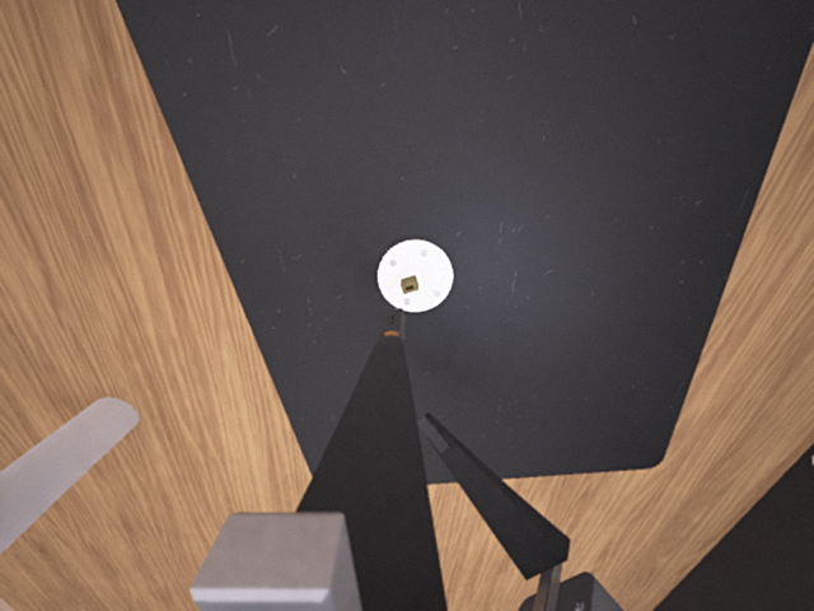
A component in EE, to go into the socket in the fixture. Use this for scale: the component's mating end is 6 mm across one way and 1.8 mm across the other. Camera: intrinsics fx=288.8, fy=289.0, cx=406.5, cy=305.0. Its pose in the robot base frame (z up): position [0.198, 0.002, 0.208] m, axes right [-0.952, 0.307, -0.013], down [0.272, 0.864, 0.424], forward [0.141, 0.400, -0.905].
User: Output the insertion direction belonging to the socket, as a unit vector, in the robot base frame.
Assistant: [0.00, 0.00, -1.00]
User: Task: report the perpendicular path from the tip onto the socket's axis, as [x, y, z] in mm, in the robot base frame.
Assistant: [-13.3, -9.5, 0.0]
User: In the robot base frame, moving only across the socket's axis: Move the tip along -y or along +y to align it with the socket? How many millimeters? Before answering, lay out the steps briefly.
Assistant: Move right ≈ 8.9 mm, along [-0.93, 0.37, 0.00]
Move to the far side ≈ -13.7 mm, along [0.37, 0.93, 0.00]
y: 8.9 × 0.37 + -13.7 × 0.93 = -9.4 mm
So: 9.4 mm -y
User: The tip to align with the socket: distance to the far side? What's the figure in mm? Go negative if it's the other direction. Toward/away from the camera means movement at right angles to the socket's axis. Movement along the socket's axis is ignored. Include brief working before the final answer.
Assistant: Tip at (395, 309), socket at (409, 288)
Gap along the axis ≈ 8.0 mm
Pushed straight in, it lands at (396, 304)
Its miss has a component of 17.6 px to the far side
Scale that way ≈ 1.28 px/mm
Offset = 17.6 / 1.28 = 13.8 mm
So: -13.8
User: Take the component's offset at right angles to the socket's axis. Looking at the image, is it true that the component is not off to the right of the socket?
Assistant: Yes
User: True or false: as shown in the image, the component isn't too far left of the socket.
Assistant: False
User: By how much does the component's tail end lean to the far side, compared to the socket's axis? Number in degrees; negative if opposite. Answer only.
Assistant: -2
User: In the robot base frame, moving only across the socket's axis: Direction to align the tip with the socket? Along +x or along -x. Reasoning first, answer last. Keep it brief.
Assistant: Move right ≈ 8.9 mm, along [-0.93, 0.37, 0.00]
Move to the far side ≈ -13.7 mm, along [0.37, 0.93, 0.00]
x: 8.9 × -0.93 + -13.7 × 0.37 = -13.3 mm
So: -x
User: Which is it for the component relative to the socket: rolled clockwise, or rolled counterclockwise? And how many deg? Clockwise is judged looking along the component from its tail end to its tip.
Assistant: Can't tell exactly from this view: probably between 26 degrees clockwise and 13 degrees counterclockwise. A closer look or another angle would help.
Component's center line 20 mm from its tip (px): (393, 322)
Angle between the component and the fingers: 2 degrees
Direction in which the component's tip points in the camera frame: [0.02, -0.39, 0.92]
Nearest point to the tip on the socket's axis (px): (409, 292)
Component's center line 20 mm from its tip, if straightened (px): (394, 323)
